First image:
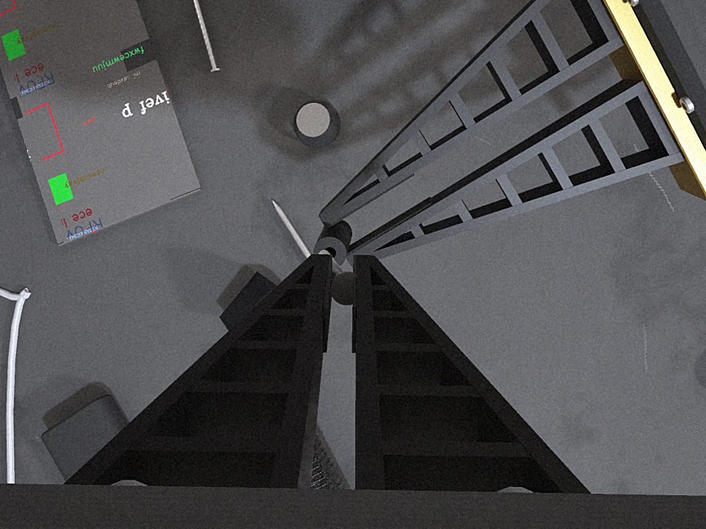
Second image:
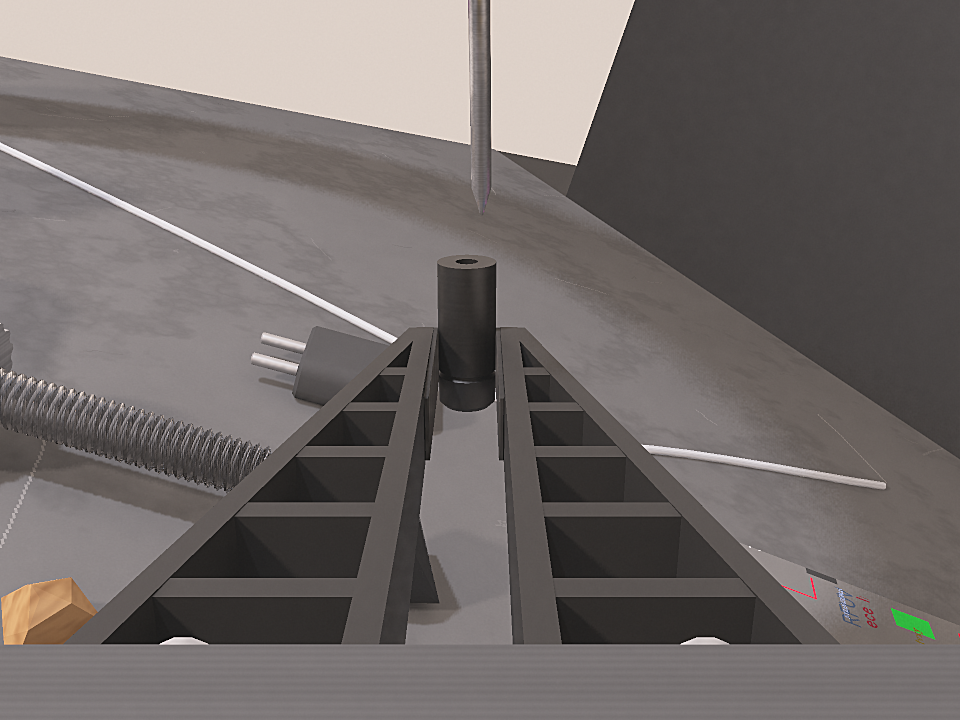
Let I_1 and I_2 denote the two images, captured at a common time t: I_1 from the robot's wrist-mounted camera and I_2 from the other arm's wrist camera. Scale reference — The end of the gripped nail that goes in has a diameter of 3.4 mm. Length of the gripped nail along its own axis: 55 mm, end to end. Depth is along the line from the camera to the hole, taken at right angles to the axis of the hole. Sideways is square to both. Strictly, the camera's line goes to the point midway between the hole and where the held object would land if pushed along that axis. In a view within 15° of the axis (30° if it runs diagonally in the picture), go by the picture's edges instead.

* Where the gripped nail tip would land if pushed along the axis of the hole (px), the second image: [481, 261]
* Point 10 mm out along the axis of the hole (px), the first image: [326, 262]
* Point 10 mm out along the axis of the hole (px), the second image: [466, 204]

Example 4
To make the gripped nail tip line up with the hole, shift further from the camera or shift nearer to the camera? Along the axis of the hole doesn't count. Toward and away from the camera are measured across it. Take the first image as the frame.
Further
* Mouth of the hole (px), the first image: [329, 253]
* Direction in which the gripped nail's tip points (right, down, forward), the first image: [-0.14, -0.16, 0.98]

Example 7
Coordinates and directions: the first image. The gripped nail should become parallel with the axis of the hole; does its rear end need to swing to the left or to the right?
Left

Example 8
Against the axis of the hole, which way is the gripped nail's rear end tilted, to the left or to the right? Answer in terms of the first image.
Right
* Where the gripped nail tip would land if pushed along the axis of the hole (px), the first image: [325, 246]

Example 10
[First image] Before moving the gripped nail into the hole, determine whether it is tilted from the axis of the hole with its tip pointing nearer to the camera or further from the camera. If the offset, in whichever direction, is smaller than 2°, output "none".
Further
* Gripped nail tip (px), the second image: [481, 214]
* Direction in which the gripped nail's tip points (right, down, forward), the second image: [0.01, 0.83, 0.55]
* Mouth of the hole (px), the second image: [466, 261]
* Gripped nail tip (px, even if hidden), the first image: [322, 253]
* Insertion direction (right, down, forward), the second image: [0.00, 0.94, 0.34]

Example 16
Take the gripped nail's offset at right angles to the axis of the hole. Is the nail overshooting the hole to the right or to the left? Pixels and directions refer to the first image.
left

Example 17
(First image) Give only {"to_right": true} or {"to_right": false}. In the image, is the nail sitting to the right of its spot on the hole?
{"to_right": false}
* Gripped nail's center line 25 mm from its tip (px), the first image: [331, 266]
